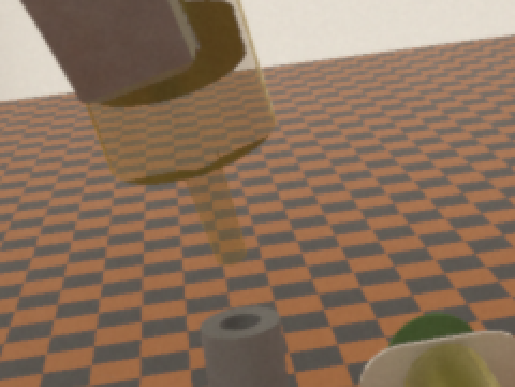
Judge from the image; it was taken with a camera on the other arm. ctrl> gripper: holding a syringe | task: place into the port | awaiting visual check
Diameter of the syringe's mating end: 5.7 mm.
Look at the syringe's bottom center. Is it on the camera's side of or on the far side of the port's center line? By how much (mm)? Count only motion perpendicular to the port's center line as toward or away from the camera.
far side, 1.3 mm
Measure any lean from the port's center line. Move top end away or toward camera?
away
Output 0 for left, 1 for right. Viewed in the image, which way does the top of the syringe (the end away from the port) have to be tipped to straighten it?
1
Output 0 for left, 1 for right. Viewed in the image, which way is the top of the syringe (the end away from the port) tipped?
0
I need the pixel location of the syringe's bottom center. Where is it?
(232, 257)
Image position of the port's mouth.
(240, 322)
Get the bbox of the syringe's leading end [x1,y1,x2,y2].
[217, 248, 247, 266]
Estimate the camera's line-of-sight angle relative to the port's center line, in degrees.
68 deg
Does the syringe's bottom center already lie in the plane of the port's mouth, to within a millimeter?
no
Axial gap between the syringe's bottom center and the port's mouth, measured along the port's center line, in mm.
9.7 mm
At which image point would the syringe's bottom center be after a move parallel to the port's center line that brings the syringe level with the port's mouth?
(240, 318)
